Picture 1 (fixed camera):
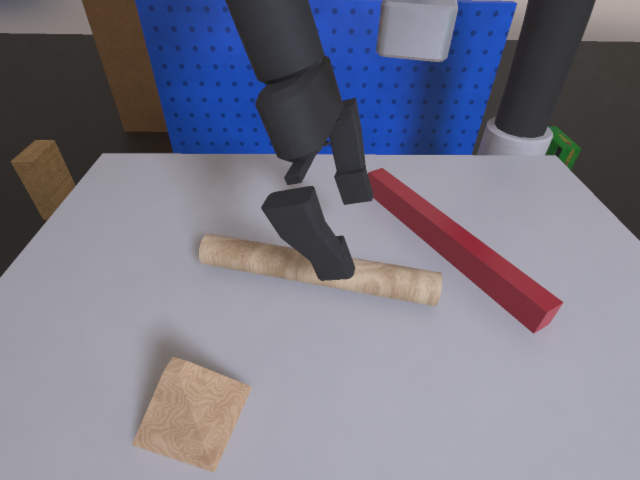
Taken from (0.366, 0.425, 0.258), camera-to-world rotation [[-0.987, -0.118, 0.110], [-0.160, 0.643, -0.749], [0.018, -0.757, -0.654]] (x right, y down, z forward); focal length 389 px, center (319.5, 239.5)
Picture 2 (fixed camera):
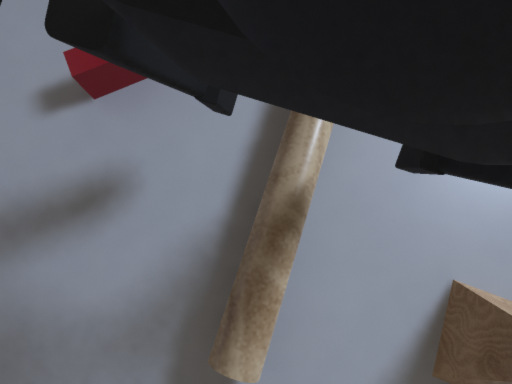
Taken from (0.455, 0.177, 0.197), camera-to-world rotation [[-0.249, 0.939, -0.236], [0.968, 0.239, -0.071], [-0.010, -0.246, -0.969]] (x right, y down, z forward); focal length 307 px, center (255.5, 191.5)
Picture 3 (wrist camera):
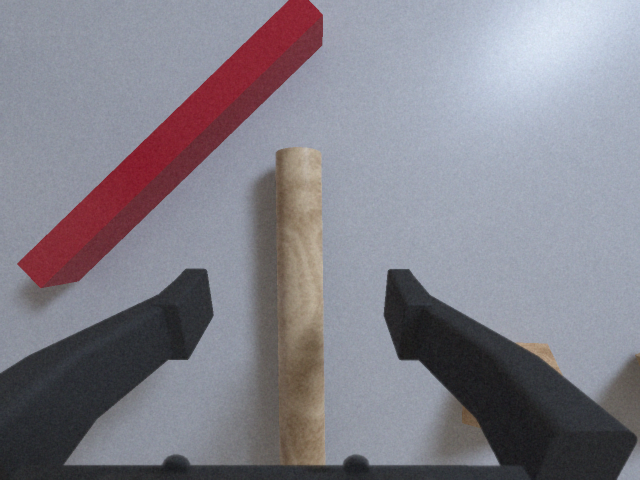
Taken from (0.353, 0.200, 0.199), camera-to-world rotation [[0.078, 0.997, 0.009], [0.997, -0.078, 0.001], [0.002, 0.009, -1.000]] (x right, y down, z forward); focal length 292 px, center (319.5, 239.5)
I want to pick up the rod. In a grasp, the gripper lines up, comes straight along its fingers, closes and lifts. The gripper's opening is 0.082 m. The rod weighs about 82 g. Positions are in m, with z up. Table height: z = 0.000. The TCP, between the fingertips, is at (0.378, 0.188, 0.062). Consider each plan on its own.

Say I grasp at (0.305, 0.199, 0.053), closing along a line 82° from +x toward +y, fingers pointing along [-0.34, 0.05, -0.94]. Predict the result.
The fingers miss it, and close on air.

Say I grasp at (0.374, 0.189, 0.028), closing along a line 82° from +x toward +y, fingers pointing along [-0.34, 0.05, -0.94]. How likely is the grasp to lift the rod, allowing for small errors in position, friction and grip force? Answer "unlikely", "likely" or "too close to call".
unlikely

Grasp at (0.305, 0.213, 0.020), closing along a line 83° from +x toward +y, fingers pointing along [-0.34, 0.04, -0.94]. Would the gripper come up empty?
No.

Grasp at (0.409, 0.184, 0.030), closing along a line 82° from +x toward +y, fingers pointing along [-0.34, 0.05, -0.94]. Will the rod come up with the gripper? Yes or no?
No

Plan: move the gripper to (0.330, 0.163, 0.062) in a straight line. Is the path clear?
Yes

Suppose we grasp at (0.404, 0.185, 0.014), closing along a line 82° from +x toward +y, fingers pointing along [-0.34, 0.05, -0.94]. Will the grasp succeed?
Yes
